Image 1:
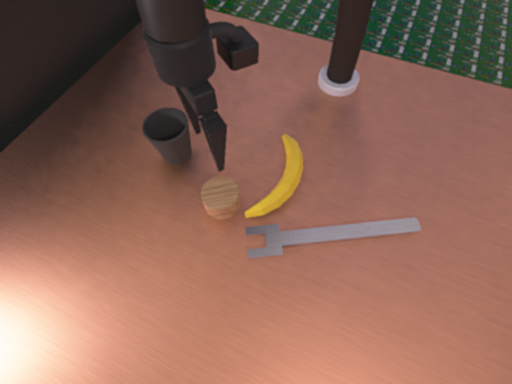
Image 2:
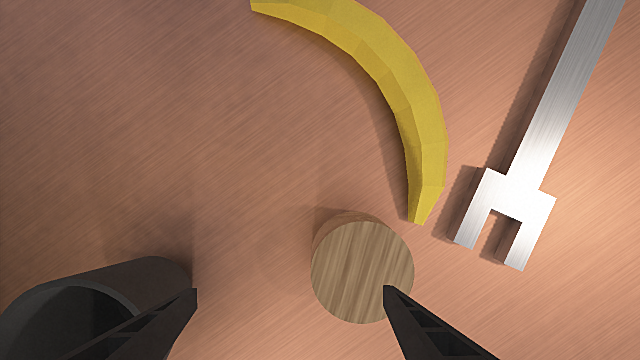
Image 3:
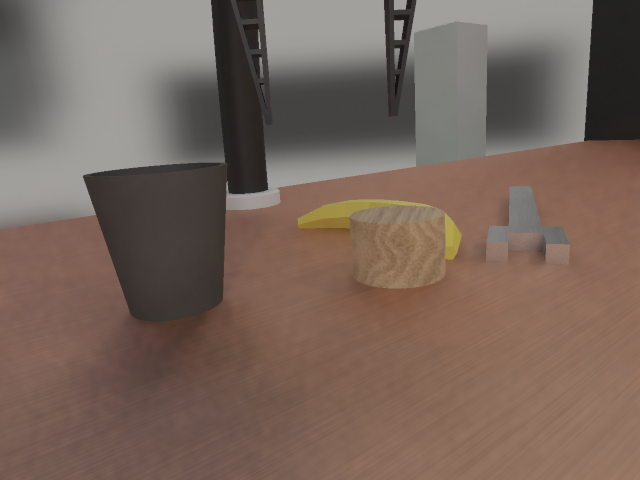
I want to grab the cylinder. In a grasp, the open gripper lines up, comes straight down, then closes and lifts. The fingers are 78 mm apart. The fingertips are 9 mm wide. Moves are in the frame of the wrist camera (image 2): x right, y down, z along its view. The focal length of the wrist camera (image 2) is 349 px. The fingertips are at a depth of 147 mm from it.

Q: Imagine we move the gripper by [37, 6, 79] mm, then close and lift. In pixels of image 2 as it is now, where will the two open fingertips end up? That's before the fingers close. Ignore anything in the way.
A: [297, 266] and [417, 264]

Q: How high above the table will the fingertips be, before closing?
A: 28 mm

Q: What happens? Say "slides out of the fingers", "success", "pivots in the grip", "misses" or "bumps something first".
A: success

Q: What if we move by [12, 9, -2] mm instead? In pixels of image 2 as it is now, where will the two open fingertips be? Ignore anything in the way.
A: [225, 320] and [413, 317]

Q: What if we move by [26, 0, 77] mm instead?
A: [280, 257] and [402, 256]
